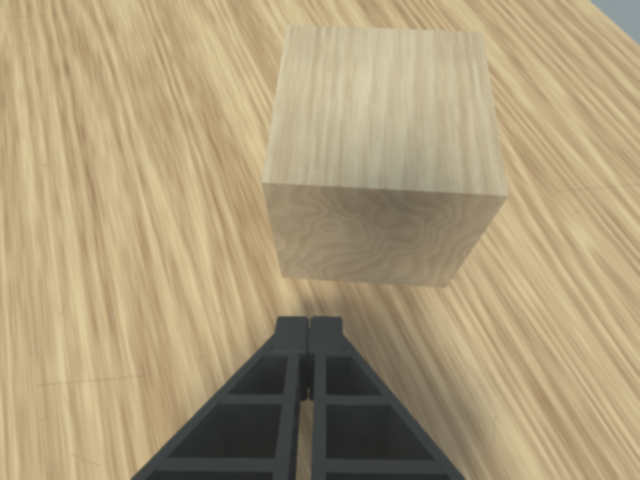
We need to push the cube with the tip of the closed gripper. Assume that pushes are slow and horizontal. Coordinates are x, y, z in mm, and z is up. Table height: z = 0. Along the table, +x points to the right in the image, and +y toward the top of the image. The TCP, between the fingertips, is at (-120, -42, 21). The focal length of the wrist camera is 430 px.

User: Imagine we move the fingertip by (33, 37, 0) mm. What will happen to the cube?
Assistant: It slides, and turns counterclockwise by about 15° (seen from above).

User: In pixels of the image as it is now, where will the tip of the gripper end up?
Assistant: (405, 235)

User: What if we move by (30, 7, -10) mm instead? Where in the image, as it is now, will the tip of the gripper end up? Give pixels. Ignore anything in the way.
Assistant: (400, 327)

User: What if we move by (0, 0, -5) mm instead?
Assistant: (310, 344)

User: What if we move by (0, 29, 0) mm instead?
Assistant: (310, 254)

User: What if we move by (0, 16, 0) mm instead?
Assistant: (310, 291)

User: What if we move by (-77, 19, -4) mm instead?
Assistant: (83, 288)
